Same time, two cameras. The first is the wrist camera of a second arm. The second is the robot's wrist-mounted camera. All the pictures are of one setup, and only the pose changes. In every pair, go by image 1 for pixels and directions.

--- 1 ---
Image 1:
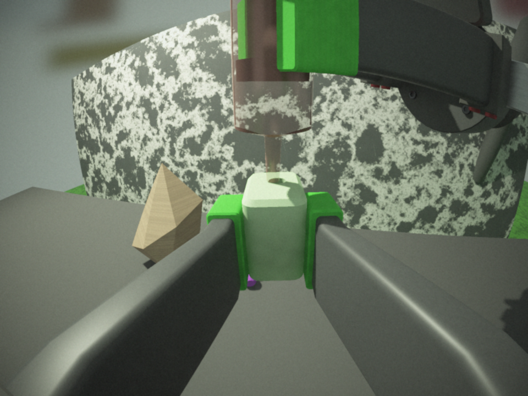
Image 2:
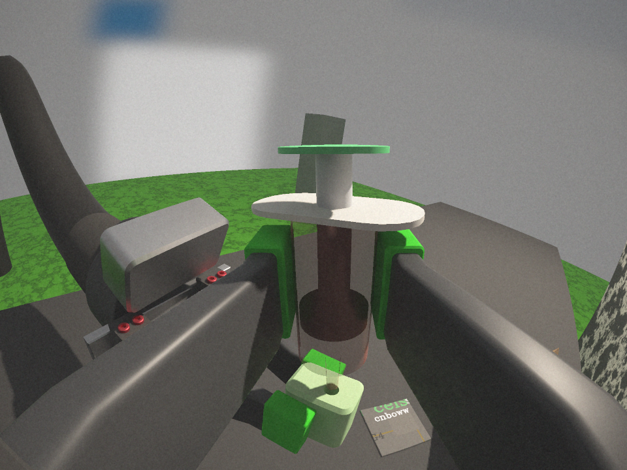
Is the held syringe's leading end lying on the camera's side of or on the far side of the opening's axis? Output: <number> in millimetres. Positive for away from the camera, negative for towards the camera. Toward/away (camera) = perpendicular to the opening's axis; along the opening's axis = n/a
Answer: -0.4

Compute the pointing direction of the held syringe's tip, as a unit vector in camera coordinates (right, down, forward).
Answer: [0.01, 0.87, 0.49]

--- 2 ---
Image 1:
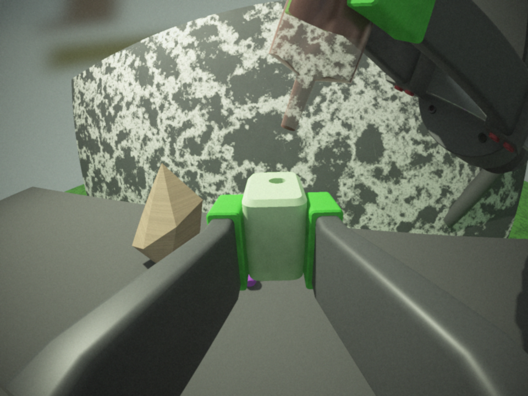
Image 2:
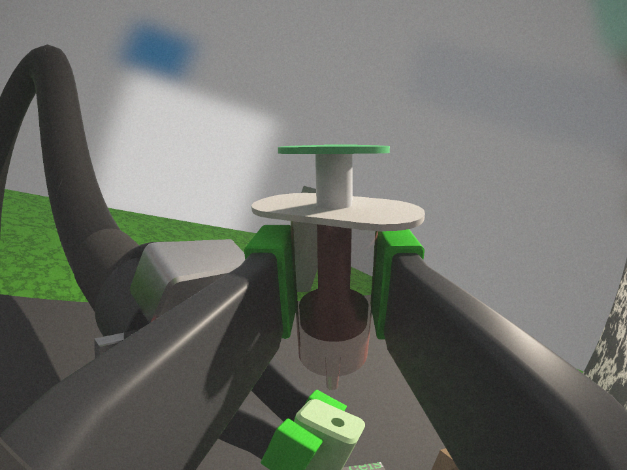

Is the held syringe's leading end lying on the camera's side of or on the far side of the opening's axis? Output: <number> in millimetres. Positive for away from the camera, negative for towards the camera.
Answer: -6.7

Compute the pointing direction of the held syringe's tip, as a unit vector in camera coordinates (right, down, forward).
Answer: [-0.29, 0.81, 0.51]

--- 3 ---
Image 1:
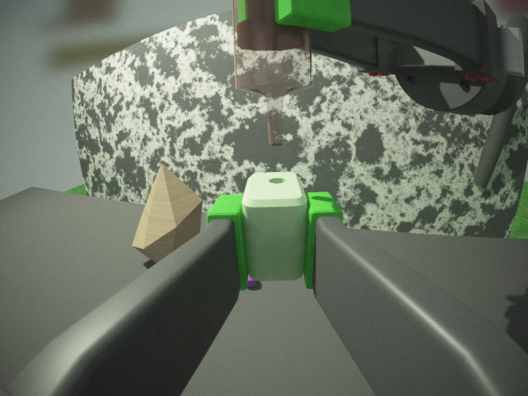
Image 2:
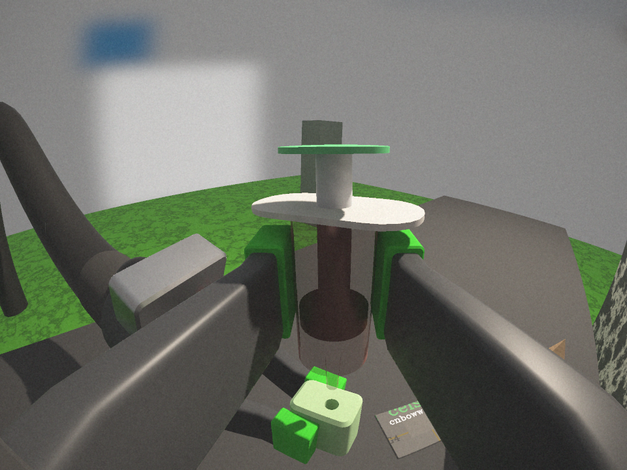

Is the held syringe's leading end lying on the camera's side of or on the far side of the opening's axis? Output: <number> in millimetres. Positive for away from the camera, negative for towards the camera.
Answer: 0.0

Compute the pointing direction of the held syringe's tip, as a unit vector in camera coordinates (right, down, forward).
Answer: [0.04, 0.92, 0.40]

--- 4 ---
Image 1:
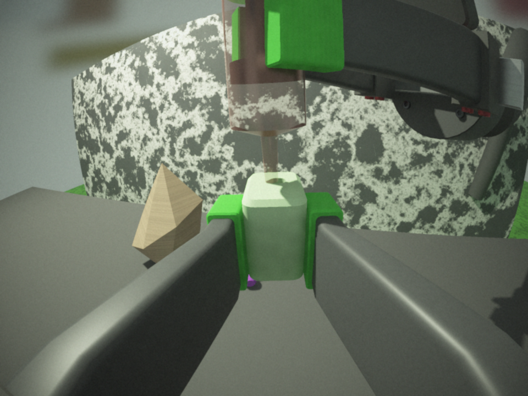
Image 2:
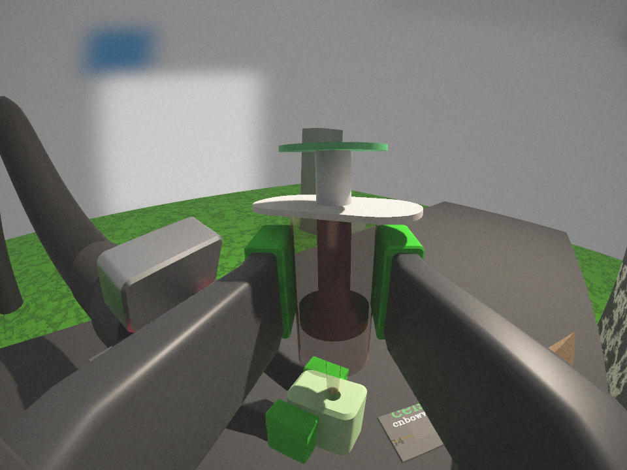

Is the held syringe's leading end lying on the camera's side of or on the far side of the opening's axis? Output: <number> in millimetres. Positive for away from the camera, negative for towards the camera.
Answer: -0.8

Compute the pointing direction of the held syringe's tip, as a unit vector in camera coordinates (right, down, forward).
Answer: [0.06, 0.91, 0.41]

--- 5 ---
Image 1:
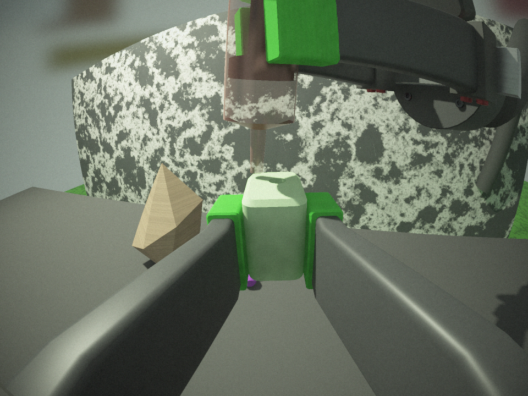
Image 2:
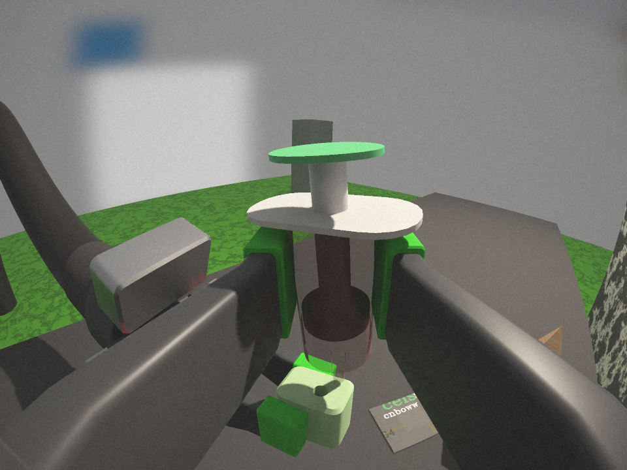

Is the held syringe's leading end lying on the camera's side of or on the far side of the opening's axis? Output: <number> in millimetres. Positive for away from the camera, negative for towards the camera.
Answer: 4.6

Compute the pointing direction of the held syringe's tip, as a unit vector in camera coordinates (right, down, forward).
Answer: [-0.05, 0.91, 0.42]
